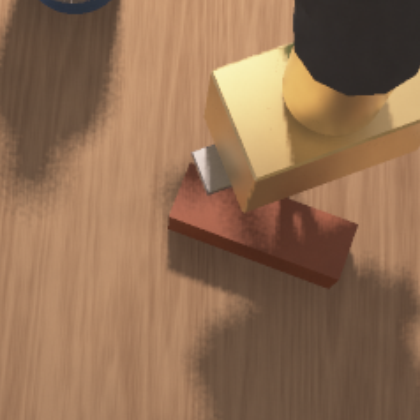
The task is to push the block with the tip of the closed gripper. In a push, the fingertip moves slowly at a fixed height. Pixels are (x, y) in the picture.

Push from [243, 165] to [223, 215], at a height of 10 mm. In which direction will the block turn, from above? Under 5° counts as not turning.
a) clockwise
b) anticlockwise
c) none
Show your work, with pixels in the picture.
In the picture, it goes mostly down.
The center of mass is at [260, 226].
The push's line passes left of the center of mass.
Pushing down, left of the center of mass, turns it counterclockwise.
Answer: b
